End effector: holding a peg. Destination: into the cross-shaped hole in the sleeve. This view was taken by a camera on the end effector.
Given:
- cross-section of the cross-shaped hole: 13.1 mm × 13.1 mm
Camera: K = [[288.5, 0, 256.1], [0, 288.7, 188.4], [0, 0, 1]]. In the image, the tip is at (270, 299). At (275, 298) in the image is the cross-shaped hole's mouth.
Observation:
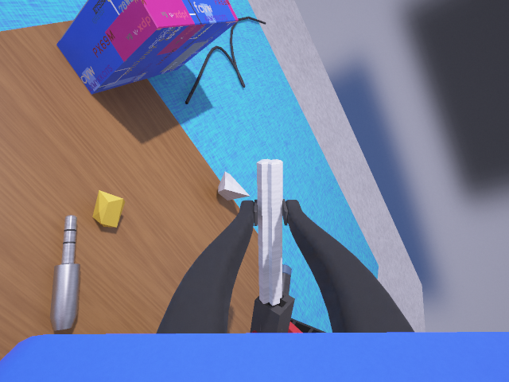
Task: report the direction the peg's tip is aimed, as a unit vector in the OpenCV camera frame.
[0.02, 0.96, 0.27]

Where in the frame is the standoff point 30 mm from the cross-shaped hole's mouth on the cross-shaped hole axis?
(282, 258)

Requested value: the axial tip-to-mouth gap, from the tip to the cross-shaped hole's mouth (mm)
1

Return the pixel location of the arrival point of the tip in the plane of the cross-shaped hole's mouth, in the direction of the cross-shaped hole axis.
(270, 301)

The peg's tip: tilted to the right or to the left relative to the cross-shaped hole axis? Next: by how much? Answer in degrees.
9° right

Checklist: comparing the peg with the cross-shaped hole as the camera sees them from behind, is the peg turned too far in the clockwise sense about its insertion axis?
Yes

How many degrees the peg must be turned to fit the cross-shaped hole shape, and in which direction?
27° counterclockwise

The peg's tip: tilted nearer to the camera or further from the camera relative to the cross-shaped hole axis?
Nearer

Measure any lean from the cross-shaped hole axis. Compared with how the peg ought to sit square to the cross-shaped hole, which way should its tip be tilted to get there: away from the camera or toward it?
Away from the camera

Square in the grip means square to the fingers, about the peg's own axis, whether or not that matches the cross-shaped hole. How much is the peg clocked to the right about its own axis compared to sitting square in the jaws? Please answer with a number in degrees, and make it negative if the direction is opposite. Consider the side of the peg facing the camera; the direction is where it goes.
28

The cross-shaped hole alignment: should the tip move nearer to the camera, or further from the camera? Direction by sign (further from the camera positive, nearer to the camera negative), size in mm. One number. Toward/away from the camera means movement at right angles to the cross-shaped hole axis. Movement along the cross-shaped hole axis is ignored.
3

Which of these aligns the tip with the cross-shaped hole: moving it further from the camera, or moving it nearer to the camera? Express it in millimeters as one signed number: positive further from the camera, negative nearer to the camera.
3

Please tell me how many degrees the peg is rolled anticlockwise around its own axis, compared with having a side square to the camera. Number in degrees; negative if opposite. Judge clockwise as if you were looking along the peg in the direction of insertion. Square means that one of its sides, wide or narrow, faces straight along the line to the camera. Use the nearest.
30
